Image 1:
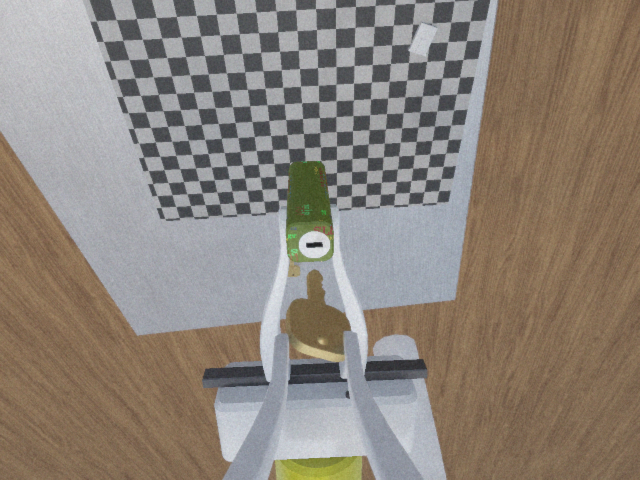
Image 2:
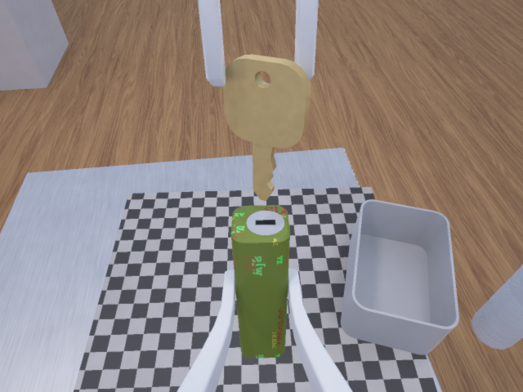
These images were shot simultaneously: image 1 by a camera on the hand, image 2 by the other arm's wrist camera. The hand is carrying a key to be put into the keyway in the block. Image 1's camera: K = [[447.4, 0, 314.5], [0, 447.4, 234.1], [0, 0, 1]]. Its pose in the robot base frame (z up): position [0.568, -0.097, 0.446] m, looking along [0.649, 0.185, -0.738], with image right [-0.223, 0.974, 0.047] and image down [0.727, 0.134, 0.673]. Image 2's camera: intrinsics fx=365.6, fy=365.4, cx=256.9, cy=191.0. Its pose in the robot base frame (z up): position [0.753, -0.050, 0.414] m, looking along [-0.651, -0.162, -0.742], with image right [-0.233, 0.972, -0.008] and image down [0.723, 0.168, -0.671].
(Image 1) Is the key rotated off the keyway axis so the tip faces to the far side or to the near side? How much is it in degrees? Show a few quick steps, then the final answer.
If it were straight, the key would be seen about 35° from end-on
It's seen about 37° from end-on
Its rear end leans 37 - 35 = 2° to the far side, so its tip points to the near side
Answer: 2° to the near side

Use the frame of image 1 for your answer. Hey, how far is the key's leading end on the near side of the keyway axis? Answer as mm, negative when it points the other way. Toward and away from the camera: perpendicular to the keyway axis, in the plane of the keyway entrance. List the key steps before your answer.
Image 1: tip at [314, 272], keyway at [314, 244]
Image 2: tip at [264, 198], keyway at [265, 222]
Let g be the gap along the axis, d the offset away from image 1's camera, and s the offset to the right in image 1
s ≈ -0.4 mm
In image 1 it looks 10.0 mm out along the axis: 0.52 g + 0.85 d = 10.0
In image 2 it looks 7.0 mm out along the axis: 0.76 g - 0.65 d + 0.02 s = 7.0
Solving: g = 12.7 mm, d = 4.0 mm
Answer: -4.0

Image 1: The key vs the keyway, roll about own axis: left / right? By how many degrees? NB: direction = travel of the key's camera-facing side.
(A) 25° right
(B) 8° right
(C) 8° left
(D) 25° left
A

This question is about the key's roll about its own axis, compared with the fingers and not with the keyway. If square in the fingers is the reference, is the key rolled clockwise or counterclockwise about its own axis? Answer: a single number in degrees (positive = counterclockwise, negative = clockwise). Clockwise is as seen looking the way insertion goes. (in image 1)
-25

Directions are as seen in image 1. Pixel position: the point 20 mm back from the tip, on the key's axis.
[317, 308]

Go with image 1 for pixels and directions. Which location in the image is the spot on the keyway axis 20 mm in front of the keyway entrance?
[316, 274]

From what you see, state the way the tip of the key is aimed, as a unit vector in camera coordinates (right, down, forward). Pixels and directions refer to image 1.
[-0.05, -0.53, 0.85]

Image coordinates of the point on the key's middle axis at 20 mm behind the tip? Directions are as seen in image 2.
[265, 137]

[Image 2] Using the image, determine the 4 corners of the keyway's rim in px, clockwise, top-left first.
[255, 220], [275, 219], [275, 224], [255, 225]

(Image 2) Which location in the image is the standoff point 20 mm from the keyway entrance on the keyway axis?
[265, 169]

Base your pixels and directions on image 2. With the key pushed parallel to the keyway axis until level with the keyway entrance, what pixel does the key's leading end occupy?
[264, 230]

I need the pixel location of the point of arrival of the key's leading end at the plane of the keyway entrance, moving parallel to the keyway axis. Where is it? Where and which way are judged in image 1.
[313, 253]

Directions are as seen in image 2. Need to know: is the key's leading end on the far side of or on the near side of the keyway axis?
Near side

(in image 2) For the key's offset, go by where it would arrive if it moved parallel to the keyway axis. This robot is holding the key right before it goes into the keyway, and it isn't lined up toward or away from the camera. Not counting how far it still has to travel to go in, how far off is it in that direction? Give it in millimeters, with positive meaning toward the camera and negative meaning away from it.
+4.0 mm
